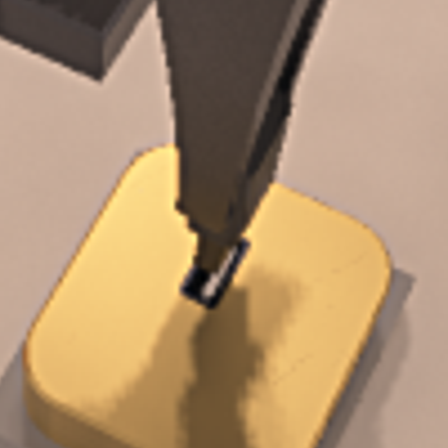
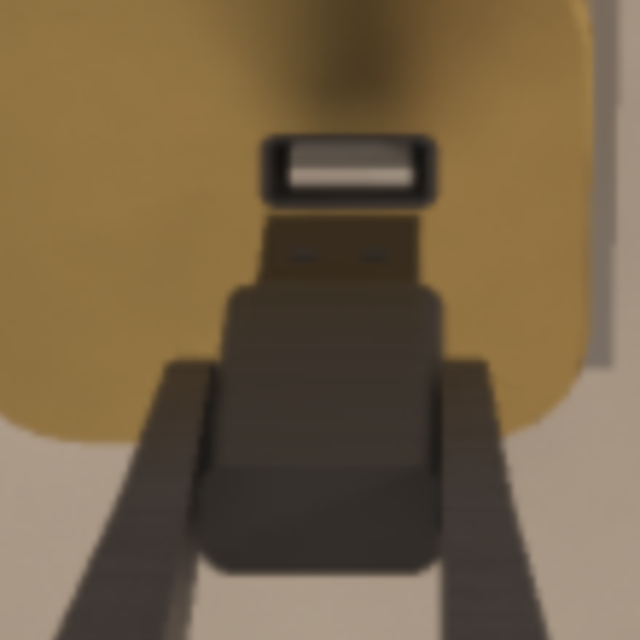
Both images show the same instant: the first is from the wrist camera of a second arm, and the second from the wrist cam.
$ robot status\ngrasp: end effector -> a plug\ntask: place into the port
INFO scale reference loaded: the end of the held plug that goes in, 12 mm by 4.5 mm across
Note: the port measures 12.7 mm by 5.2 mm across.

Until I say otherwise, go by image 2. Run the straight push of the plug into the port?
Yes. It's lined up and straight, so guide it straight in.
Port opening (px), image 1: [214, 266]
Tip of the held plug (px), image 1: [221, 240]
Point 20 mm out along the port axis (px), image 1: [229, 203]
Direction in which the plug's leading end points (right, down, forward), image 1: [-0.04, 0.51, 0.86]
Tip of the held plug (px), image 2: [343, 235]
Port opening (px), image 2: [348, 171]
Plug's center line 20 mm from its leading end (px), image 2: [329, 401]
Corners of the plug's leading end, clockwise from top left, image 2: [265, 210], [421, 210], [421, 260], [266, 260]
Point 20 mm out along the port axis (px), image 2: [336, 322]
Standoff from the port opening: 8.9 mm
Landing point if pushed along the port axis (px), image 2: [348, 172]
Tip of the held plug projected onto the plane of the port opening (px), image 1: [215, 267]
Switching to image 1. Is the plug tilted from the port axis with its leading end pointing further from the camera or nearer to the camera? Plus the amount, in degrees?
0°
